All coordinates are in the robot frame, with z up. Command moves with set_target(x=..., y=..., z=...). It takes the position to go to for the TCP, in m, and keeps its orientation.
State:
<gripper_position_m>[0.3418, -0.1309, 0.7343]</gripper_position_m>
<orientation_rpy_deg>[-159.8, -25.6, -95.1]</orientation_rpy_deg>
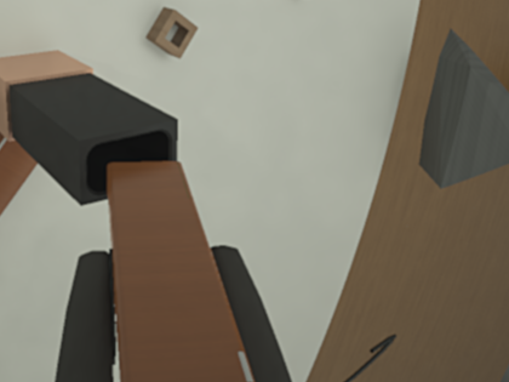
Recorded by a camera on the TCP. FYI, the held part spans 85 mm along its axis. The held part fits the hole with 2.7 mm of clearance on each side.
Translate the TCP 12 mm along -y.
set_target(x=0.3418, y=-0.1429, z=0.7343)
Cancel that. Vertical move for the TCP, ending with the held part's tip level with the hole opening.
set_target(x=0.3418, y=-0.1309, z=0.7294)
